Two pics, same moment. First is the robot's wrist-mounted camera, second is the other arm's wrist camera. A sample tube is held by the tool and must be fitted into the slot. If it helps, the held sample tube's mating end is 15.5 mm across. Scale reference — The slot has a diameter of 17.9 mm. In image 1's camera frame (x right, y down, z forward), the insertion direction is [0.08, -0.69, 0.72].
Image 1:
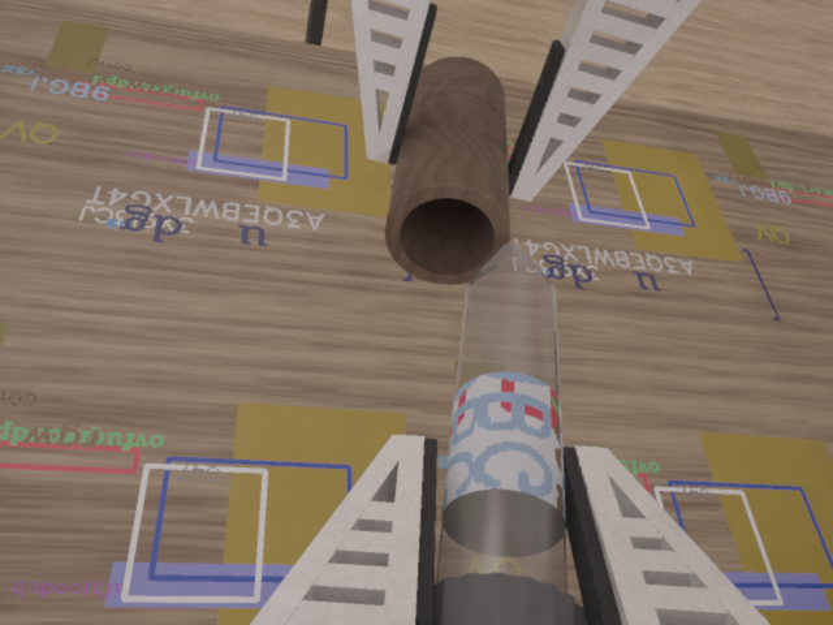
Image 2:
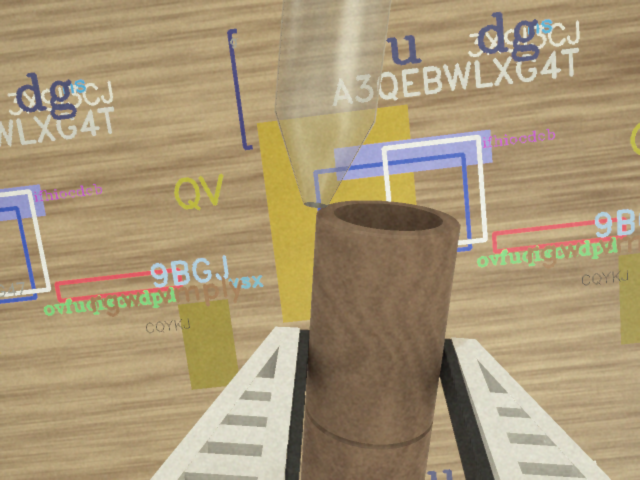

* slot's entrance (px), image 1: (447, 238)
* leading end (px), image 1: (512, 250)
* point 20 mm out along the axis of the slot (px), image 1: (442, 310)
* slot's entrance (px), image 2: (387, 215)
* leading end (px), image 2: (315, 205)
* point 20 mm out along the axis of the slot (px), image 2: (400, 89)
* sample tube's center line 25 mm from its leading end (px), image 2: (332, 39)
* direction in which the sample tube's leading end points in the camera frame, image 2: [-0.10, 0.95, 0.30]
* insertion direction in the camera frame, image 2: [-0.06, 0.95, 0.30]
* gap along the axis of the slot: 1.6 mm
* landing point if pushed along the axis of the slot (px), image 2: (314, 214)
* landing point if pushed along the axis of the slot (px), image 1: (511, 245)
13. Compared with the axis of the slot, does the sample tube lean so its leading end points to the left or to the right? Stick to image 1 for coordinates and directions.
right
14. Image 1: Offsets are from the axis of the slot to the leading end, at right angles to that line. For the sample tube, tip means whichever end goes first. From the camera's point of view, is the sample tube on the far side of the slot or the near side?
The far side
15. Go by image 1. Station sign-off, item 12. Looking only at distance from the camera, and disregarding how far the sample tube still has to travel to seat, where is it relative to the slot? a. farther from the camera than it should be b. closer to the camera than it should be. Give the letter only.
a
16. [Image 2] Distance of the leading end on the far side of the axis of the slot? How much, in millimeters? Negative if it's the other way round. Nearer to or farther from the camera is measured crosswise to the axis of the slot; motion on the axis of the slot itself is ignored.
-2.9
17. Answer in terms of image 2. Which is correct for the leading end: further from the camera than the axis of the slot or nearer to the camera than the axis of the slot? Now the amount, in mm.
nearer, 2.9 mm
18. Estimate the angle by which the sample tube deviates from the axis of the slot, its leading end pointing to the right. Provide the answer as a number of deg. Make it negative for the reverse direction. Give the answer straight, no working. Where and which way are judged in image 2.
-3
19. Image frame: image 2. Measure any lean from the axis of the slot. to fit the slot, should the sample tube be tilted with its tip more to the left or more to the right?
right
